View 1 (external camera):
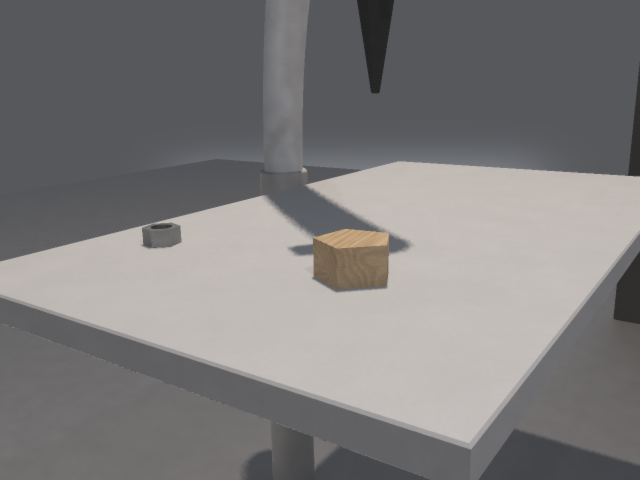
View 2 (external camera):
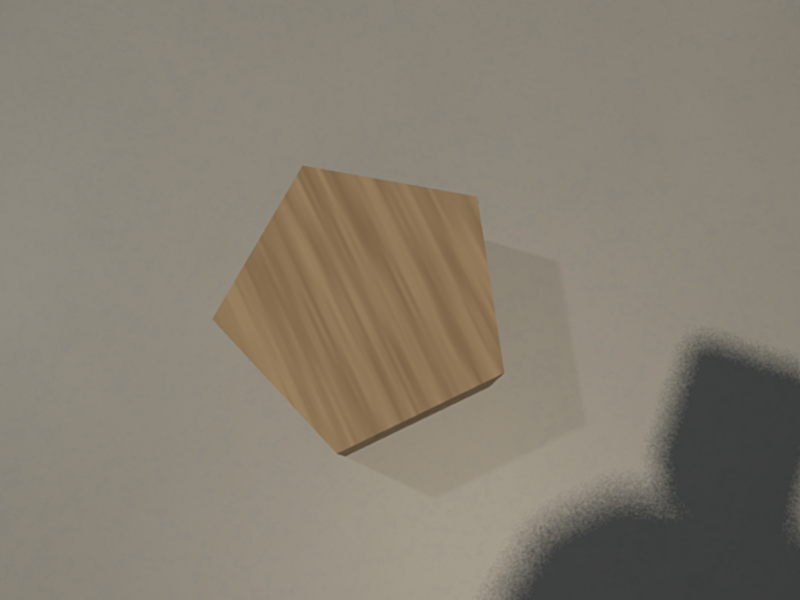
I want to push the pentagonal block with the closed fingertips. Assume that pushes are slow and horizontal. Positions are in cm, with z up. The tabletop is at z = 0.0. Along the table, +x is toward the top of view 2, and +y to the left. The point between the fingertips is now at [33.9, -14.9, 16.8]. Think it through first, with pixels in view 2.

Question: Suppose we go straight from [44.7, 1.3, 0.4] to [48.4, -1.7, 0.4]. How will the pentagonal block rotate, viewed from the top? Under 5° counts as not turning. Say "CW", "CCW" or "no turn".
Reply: Center of mass: [368, 312]
Path: [207, 414] to [313, 287]
Looking along the push, its line passes 1.9 cm left of the center of mass.
Pushing on the left turns it clockwise.
Answer: CW
